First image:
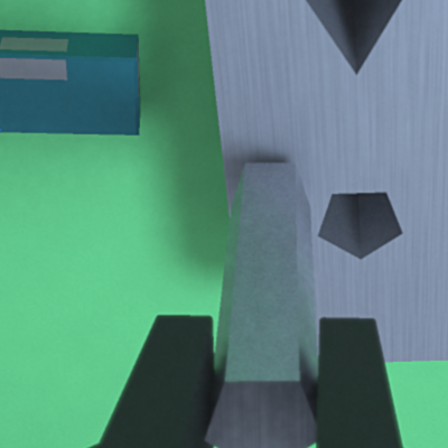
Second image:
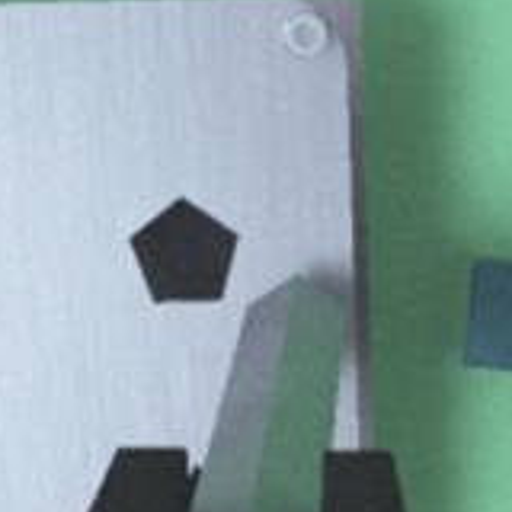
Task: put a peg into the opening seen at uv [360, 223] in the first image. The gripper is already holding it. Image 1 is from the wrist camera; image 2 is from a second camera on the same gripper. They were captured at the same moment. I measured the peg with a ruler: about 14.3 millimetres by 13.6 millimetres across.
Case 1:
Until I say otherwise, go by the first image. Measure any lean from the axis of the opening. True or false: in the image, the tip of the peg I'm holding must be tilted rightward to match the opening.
True

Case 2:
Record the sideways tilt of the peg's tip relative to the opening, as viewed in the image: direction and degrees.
Left, 2°

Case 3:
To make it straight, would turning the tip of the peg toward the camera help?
Yes

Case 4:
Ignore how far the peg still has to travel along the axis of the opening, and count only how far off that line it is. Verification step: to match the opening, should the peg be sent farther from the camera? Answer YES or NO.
YES

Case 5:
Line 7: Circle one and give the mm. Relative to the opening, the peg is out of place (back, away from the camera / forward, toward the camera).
Forward, toward the camera, 9 mm

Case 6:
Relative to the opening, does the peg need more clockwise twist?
No.

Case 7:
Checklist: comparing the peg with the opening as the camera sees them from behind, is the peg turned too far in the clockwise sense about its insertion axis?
Yes

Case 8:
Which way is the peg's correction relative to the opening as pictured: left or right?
Right

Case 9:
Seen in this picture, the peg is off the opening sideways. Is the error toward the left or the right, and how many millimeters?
Toward the left, 16 mm

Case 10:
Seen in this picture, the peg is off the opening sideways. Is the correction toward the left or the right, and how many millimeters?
Toward the right, 16 mm
